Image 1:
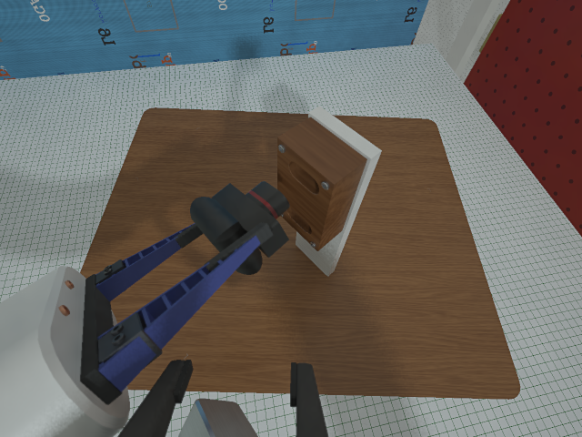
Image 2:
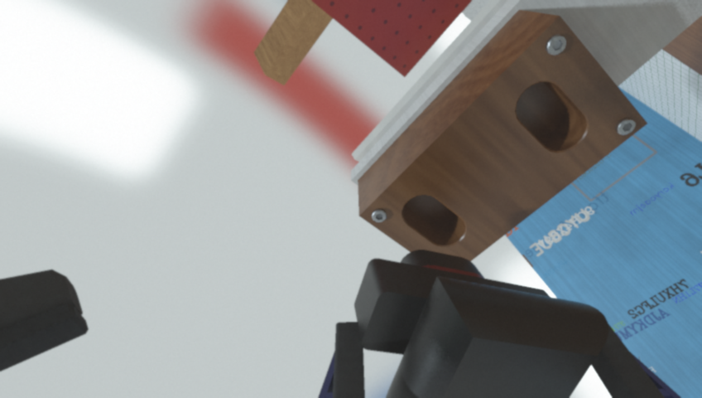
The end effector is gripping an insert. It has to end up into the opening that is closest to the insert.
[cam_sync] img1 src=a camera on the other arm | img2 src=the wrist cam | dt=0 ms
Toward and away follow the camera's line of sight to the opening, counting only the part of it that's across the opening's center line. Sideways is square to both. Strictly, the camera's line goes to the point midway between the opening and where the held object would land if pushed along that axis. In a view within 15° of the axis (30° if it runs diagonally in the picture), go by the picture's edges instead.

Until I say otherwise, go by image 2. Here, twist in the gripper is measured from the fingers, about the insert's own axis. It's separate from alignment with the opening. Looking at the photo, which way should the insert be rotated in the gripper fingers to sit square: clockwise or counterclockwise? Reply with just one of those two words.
counterclockwise
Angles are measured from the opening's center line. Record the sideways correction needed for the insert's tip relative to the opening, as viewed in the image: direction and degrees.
Right, 9°
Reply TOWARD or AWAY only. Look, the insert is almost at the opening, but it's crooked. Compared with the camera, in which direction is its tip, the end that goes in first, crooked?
AWAY
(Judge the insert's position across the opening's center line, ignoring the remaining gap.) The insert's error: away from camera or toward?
Away from the camera.
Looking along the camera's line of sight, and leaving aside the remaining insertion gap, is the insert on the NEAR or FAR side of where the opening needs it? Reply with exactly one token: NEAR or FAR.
FAR
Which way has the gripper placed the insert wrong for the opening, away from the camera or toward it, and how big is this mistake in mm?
Away from the camera, 2.0 mm.
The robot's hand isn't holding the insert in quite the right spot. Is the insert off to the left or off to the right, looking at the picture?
It's off to the left.
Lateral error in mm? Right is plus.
-4.8 mm
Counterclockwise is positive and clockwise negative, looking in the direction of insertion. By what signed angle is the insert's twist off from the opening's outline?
+23°
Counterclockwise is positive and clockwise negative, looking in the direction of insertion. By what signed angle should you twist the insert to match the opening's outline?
-23°
